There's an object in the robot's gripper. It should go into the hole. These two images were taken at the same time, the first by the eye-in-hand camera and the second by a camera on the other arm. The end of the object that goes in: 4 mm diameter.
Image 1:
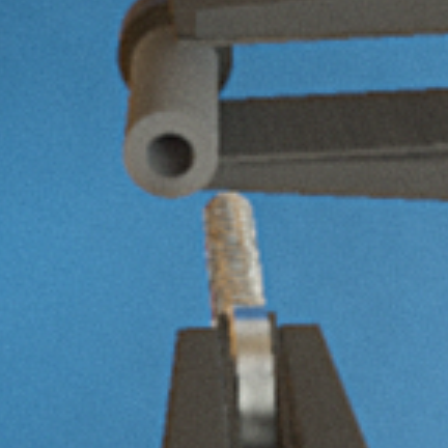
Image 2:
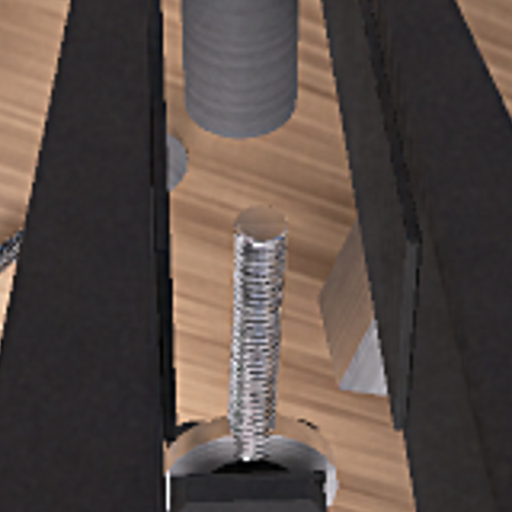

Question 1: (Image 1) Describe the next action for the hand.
Swing the object's tail end 2° to the left and 2° further from the camera, pivoting on its tip. Shift the object 4.8 mm to the left and 1.0 mm nearer to the camera. Then guide it straight in.

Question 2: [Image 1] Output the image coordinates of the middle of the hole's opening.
(170, 155)

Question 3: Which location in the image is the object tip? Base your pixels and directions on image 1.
(227, 213)

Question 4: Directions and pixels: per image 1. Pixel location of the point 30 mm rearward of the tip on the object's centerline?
(249, 416)

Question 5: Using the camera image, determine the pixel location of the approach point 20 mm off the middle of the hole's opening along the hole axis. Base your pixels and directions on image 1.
(164, 276)

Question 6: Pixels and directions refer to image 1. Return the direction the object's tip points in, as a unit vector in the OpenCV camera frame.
[-0.06, -0.58, 0.81]

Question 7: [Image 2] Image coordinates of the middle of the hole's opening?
(240, 98)

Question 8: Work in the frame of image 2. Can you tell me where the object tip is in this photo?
(261, 222)

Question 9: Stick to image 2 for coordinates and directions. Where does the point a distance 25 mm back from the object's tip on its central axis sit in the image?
(250, 438)

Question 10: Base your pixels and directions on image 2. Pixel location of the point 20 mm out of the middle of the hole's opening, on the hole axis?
(241, 280)

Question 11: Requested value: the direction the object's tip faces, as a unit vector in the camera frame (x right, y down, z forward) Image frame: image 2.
[0.01, -0.79, -0.62]

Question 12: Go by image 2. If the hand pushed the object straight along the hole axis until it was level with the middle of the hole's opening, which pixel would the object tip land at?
(262, 145)

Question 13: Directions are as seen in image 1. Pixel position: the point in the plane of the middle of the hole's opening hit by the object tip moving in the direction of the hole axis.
(226, 168)

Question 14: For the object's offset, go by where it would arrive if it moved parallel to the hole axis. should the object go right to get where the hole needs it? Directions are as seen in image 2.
no

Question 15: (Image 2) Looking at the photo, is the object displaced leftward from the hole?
No

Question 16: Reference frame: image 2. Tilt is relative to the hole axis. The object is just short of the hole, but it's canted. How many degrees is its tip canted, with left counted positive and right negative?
-2°

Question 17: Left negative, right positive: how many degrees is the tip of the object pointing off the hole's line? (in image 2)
2°

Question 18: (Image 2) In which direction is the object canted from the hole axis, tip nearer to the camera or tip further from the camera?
Further

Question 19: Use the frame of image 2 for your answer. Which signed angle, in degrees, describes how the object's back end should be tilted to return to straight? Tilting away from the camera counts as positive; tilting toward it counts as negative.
+3°
